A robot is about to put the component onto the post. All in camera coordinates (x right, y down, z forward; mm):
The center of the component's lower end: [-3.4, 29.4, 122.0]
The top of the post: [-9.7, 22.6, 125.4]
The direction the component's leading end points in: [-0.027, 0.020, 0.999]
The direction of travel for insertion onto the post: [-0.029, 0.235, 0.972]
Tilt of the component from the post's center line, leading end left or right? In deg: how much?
0°
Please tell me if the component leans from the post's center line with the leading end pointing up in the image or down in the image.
up
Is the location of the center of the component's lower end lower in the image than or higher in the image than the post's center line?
lower
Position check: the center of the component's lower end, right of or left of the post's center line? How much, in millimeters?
right, 6.2 mm
